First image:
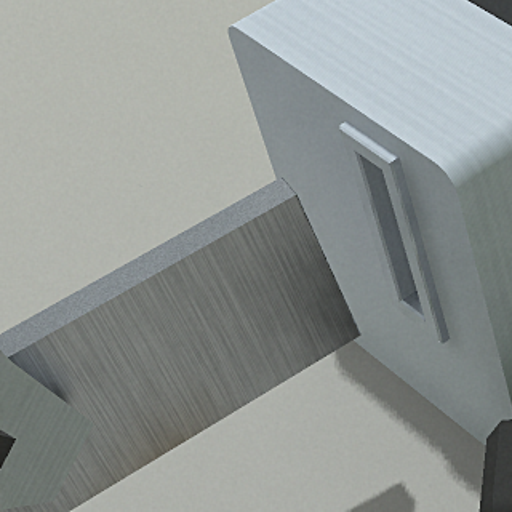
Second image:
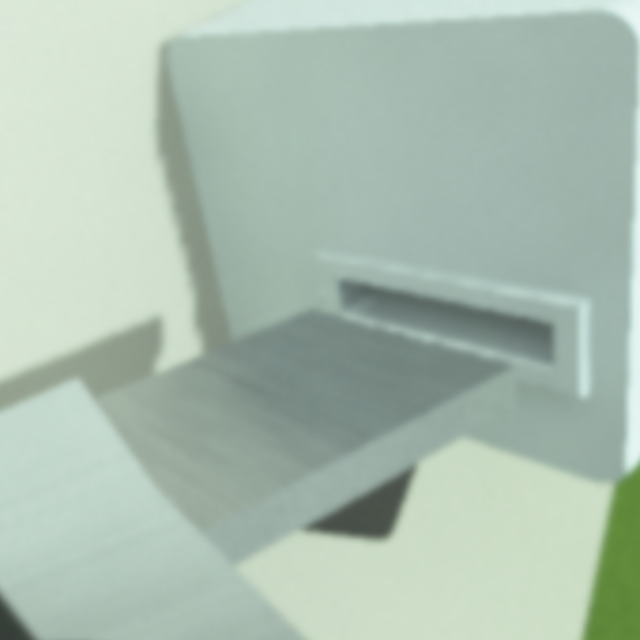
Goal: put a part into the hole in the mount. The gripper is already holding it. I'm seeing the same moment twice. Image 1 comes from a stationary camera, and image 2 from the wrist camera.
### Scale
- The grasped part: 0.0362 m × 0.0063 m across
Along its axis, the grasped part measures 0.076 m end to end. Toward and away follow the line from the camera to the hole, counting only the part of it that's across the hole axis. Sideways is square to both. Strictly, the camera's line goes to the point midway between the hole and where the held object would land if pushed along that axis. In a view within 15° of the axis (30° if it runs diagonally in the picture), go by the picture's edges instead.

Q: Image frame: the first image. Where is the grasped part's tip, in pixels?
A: (322, 257)
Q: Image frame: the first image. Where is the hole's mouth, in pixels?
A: (391, 238)
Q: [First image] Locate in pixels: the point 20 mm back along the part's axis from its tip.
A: (221, 317)
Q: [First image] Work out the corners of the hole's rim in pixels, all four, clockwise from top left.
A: (356, 153), (381, 170), (423, 319), (400, 301)
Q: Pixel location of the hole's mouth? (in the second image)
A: (434, 319)
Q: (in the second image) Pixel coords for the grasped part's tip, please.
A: (403, 352)
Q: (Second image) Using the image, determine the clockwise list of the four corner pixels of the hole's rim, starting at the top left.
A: (335, 278), (551, 325), (552, 368), (341, 314)
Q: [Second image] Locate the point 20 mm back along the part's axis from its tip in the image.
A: (305, 399)
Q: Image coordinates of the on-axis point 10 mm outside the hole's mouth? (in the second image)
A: (396, 350)
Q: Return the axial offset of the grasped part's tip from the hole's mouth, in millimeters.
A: 12.7
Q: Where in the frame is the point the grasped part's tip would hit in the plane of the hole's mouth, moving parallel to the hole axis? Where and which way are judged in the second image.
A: (452, 312)
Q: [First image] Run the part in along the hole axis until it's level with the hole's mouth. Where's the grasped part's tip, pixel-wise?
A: (380, 220)
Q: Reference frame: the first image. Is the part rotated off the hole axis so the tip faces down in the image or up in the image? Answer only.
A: down
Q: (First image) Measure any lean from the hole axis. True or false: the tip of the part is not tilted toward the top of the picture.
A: True
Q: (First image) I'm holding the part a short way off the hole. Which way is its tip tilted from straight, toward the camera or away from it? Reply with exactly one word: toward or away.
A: toward
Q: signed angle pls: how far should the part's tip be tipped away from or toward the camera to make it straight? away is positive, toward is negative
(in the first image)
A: +10.4°
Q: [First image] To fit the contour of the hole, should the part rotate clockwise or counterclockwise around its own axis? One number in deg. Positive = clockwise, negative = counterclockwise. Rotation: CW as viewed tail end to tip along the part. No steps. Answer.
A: 1.9
